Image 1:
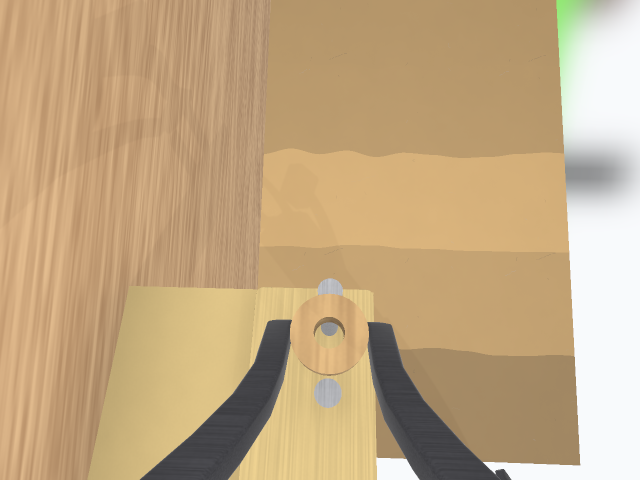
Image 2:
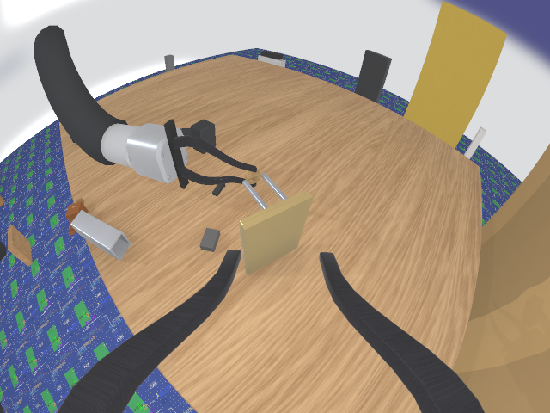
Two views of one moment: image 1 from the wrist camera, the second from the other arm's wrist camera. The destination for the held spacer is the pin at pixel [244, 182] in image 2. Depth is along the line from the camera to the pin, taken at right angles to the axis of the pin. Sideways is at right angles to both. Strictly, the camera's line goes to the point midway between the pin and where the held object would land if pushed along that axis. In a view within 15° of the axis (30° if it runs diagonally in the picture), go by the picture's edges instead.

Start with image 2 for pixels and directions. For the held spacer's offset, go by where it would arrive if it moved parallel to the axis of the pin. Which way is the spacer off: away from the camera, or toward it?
away

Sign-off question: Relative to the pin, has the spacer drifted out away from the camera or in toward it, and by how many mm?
Out away from the camera, 5.5 mm

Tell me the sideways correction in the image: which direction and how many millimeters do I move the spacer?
Left, 10.7 mm

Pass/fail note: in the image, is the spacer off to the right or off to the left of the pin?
Off to the right
